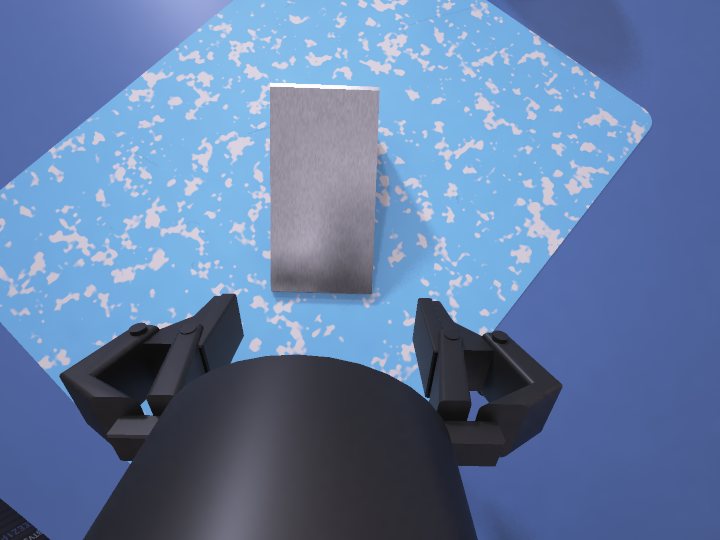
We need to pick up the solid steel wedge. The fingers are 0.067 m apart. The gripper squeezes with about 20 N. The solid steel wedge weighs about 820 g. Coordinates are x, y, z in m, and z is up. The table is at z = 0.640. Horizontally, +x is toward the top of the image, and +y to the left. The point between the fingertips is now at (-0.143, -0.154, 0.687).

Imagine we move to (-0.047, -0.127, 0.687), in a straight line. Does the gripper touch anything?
No

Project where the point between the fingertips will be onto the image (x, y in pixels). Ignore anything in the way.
(272, 99)
